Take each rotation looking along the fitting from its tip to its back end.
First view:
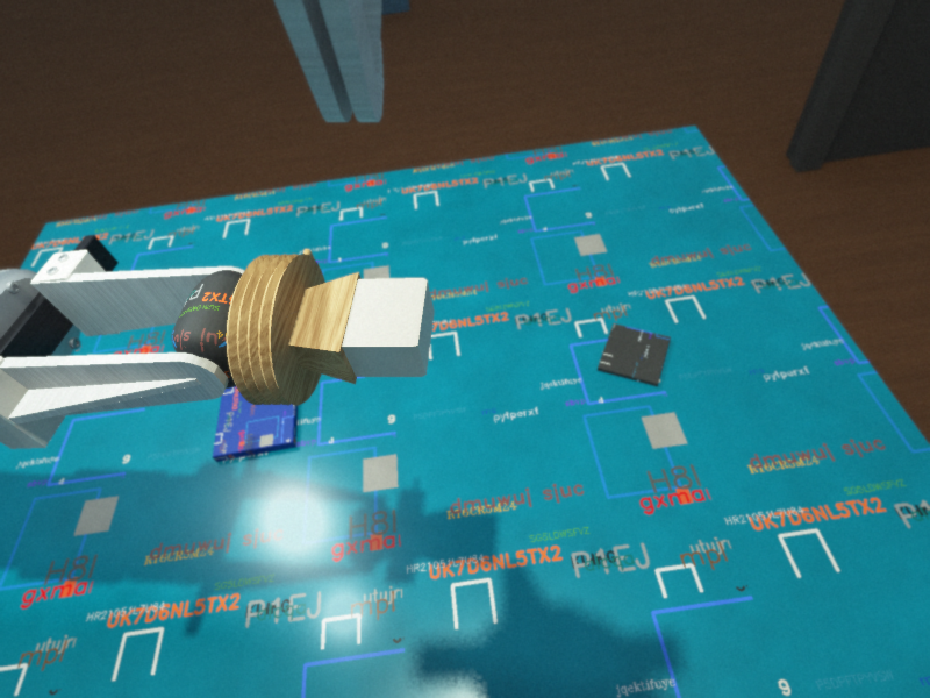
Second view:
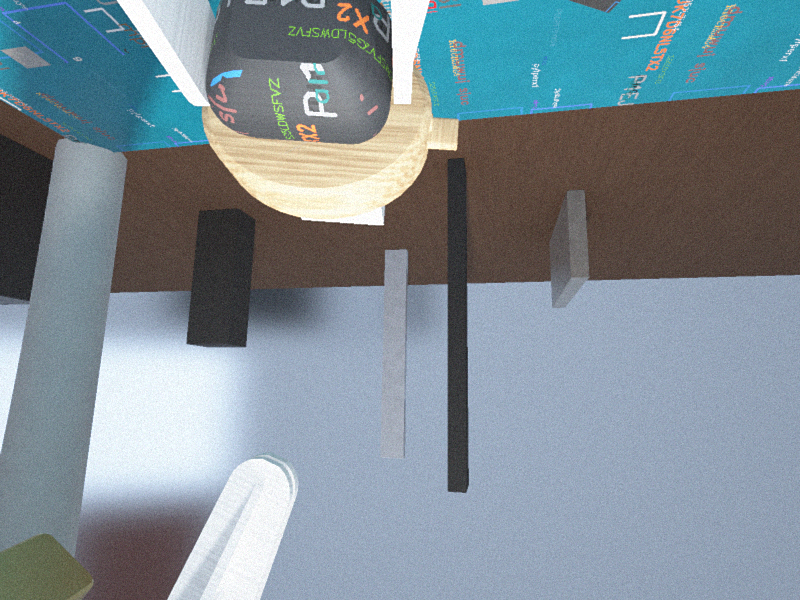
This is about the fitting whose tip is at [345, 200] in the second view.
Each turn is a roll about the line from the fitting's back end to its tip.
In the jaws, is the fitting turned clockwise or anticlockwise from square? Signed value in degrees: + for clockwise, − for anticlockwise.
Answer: -5
